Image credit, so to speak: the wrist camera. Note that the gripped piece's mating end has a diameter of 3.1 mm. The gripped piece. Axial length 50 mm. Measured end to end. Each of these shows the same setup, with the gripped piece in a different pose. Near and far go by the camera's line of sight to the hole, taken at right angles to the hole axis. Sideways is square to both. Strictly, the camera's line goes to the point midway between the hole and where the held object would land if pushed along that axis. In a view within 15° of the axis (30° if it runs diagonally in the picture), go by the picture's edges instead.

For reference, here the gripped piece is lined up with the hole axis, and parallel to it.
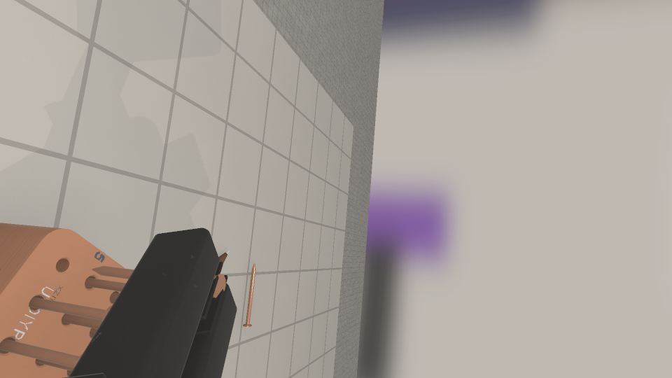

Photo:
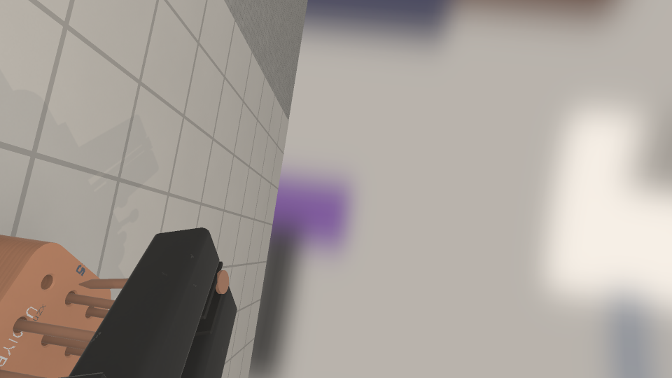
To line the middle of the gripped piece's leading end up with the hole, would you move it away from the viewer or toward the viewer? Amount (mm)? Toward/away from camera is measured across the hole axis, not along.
Toward, 1.4 mm

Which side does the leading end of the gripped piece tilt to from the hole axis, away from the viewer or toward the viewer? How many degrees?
Away, 9°

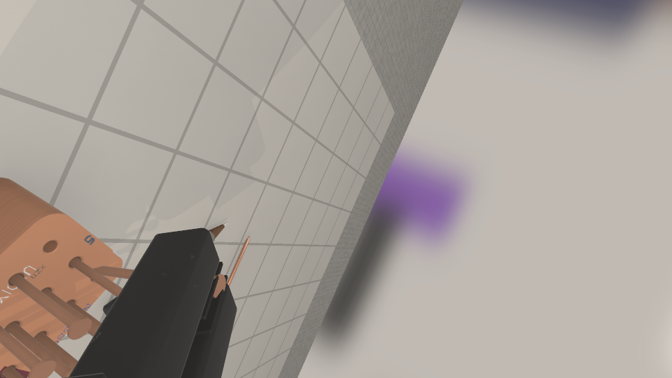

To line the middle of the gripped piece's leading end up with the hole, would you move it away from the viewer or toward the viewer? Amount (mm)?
Toward, 0.7 mm

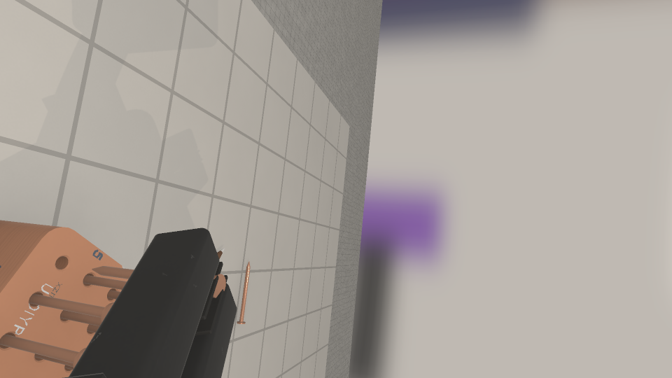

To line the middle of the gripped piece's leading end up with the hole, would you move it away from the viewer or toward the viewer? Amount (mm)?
Away, 2.4 mm

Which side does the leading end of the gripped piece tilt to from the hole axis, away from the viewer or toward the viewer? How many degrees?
Away, 1°

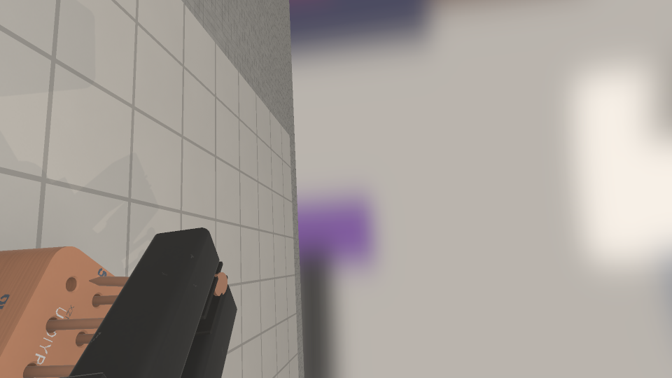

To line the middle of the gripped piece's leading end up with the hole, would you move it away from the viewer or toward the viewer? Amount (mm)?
Away, 0.8 mm

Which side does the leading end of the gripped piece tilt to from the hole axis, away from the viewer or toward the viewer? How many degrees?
Away, 8°

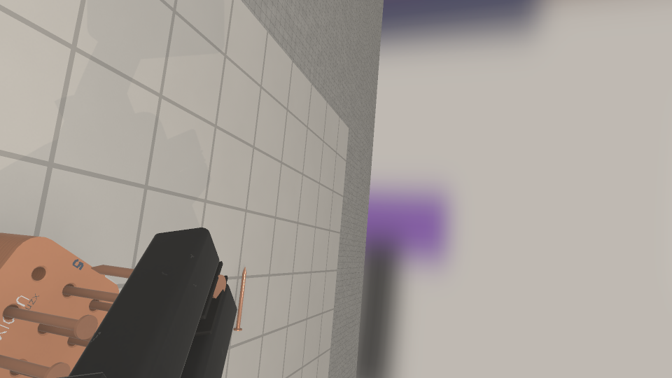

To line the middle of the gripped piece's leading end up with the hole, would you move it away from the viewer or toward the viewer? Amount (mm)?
Toward, 1.8 mm

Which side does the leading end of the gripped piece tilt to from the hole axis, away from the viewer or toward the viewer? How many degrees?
Toward, 1°

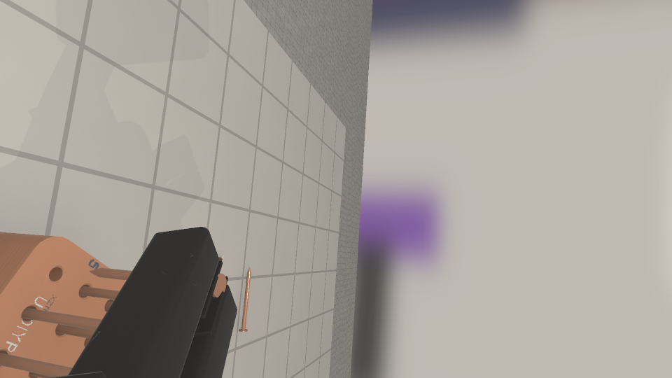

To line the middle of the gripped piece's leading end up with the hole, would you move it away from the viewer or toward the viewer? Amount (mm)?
Toward, 1.8 mm

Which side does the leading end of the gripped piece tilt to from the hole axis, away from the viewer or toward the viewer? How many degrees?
0°

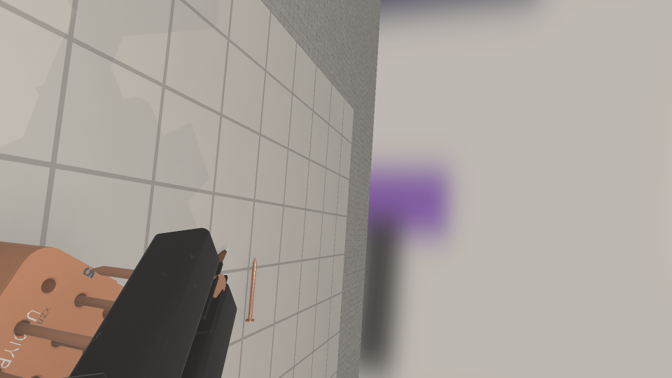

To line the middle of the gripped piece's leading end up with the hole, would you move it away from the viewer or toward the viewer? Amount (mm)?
Toward, 5.1 mm

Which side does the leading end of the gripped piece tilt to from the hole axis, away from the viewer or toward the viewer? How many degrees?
0°
